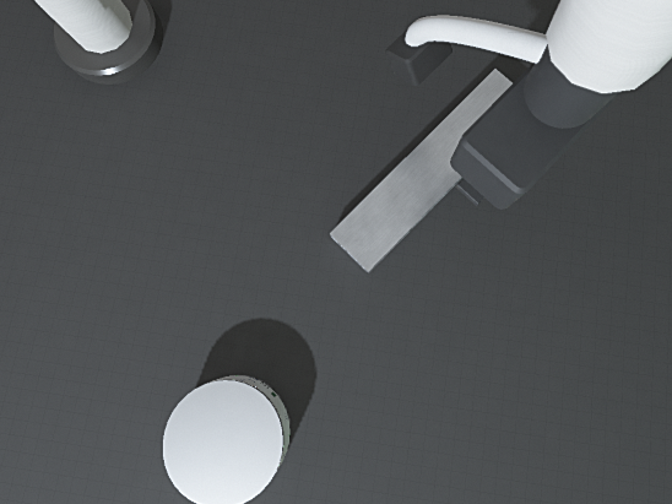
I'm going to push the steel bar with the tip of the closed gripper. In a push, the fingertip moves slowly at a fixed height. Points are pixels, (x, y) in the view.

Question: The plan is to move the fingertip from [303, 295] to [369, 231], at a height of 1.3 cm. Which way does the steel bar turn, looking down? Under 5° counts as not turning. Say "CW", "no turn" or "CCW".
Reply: no turn
